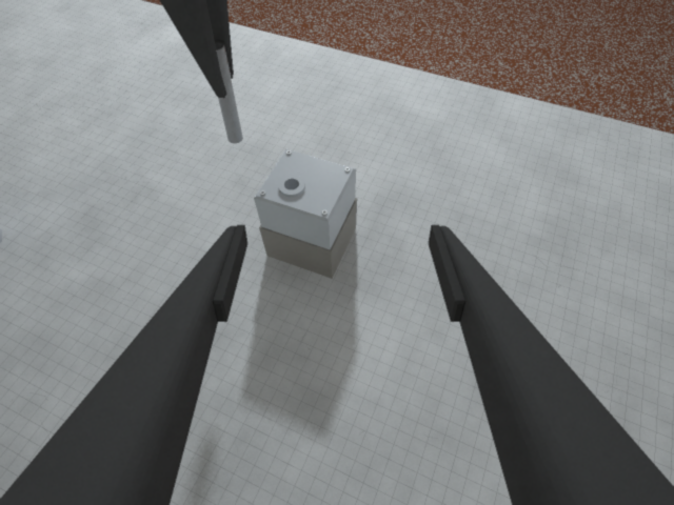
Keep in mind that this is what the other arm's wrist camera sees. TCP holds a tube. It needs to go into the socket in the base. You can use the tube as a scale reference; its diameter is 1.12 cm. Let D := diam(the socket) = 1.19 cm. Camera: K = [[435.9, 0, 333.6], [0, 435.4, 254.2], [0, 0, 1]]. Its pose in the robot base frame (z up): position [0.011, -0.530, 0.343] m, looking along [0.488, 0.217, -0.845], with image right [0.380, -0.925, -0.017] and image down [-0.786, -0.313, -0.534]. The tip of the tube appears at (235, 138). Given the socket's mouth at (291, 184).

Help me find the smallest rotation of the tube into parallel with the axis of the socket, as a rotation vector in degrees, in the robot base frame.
[1, -5, 0]

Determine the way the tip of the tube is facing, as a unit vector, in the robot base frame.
[-0.09, -0.02, -1.00]

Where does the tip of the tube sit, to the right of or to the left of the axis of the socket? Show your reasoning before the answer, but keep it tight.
Tip at (235, 138), socket at (291, 184)
Gap along the axis ≈ 29.2 mm
Pushed straight in, it lands at (243, 166)
Its miss has a component of 43.7 px to the left
Scale that way ≈ 1.28 px/mm
Offset = 43.7 / 1.28 = 34.1 mm
Final answer: Left

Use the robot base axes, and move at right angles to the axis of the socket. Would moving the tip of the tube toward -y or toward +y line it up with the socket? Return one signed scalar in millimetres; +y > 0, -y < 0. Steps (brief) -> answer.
Move to the right ≈ 34.2 mm, along [0.59, -0.81, 0.00]
Move away from the viewer ≈ -28.0 mm, along [0.81, 0.59, 0.00]
y: 34.2 × -0.81 + -28.0 × 0.59 = -44.2 mm
Final answer: -44.2

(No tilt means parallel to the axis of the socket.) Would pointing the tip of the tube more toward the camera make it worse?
Yes

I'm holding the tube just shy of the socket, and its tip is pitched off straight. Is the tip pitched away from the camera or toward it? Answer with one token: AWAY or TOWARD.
TOWARD

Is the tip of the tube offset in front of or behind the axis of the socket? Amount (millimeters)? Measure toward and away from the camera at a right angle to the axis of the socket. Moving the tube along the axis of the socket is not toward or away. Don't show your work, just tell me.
28.0 mm behind

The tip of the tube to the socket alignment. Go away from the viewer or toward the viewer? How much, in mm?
28.0 mm toward

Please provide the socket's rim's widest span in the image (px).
15

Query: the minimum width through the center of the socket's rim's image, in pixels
11

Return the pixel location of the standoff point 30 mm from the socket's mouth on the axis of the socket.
(287, 156)

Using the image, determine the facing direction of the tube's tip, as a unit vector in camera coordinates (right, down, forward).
[0.00, 0.61, 0.79]

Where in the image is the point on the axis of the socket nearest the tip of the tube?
(287, 156)
